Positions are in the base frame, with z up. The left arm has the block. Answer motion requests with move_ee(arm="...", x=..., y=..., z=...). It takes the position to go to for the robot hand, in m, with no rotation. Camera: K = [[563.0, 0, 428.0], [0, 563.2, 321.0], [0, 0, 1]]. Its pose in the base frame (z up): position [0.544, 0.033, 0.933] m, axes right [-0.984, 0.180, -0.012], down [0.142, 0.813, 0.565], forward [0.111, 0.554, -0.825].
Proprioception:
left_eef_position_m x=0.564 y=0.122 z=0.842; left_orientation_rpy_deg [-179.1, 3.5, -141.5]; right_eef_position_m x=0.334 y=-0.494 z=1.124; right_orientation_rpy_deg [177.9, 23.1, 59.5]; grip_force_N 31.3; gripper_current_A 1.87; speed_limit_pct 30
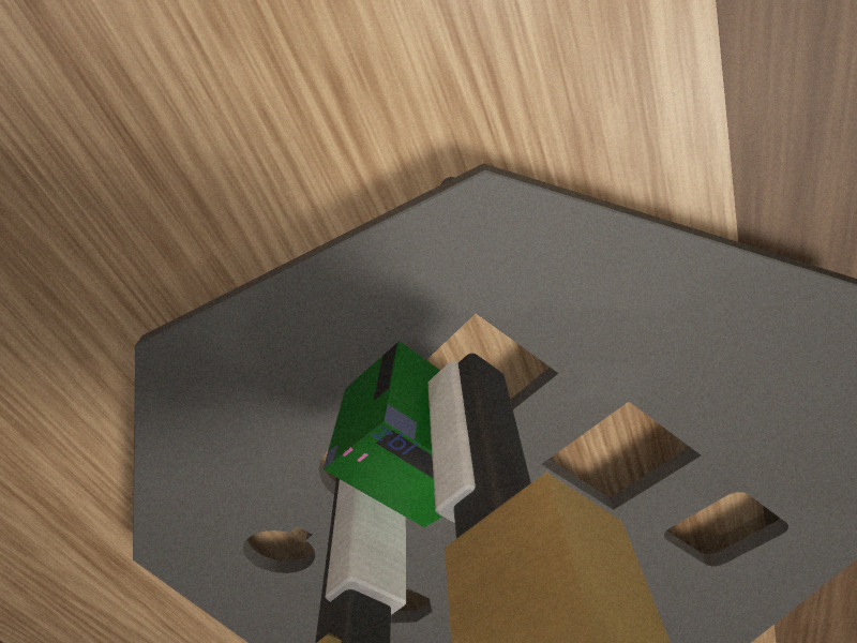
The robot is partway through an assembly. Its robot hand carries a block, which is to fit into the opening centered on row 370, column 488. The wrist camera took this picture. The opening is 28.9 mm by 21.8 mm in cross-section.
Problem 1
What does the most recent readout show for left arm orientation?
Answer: [-179.1, 3.5, -141.5]
